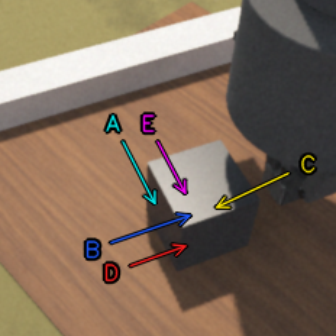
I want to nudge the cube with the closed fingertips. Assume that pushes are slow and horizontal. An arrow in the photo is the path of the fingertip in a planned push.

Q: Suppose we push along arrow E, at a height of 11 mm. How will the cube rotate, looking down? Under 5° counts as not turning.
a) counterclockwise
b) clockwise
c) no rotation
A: c
